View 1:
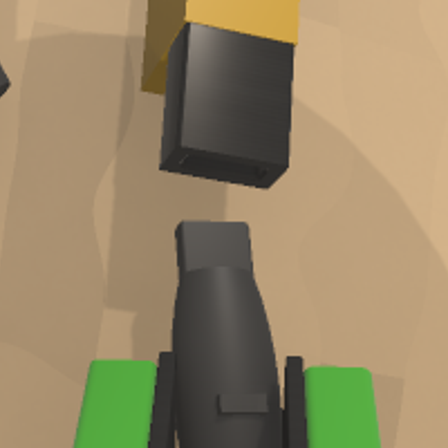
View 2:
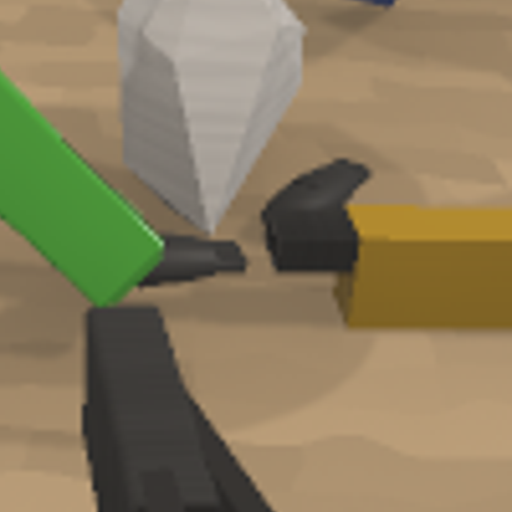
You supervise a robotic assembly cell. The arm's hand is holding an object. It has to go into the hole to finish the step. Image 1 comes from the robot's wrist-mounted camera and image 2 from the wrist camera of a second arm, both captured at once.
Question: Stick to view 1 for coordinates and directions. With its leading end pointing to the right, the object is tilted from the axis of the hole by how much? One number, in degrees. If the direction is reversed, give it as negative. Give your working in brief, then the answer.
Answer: Leading end at (211, 225)
20 mm back along its center line: (229, 422)
If it were straight, that would be at (199, 422)
The difference has a component of 30.2 px to the right
At about 10.54 px/mm, that's 30.2 / 10.54 = 2.9 mm
Its rear end leans asin(2.9 / 20) = 8° that way, so its leading end points to the left
Final answer: -8
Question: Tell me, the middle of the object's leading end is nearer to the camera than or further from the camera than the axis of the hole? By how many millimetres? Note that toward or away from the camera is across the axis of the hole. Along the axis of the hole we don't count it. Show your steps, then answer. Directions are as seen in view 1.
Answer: View 1: leading end at (211, 225), hole at (223, 168)
View 2: leading end at (240, 256), hole at (271, 239)
Let g be the gap along the axis, d the offset away from view 1's camera, and s the offset to the right in view 1
s ≈ -0.8 mm
In view 1 it looks 5.7 mm out along the axis: 0.92 g + 0.39 d = 5.7
In view 2 it looks 2.9 mm across the axis (down is positive): 0.98 d + 0.21 s = 2.9
Solving: g = 4.9 mm, d = 3.1 mm
Final answer: 3.1 mm further
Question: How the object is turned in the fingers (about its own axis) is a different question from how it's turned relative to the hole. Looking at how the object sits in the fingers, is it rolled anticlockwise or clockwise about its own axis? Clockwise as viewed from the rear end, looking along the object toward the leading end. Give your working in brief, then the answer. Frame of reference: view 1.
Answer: Across its leading end, its midline runs from (176, 224) to (246, 226)
Square in the fingers, that would run from (175, 228) to (248, 222)
So it's rolled about 18° clockwise
Final answer: Clockwise
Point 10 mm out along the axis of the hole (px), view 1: (217, 263)
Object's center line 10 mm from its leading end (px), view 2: (183, 258)
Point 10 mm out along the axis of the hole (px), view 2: (212, 238)
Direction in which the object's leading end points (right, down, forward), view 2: [0.99, -0.02, 0.13]
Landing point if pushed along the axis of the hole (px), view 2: (269, 257)
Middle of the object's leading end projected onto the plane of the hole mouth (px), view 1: (214, 180)
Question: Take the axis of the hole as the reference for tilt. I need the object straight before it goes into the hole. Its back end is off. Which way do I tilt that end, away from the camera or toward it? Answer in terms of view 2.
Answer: Away from the camera.
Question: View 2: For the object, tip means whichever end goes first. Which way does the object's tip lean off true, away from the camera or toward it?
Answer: Away
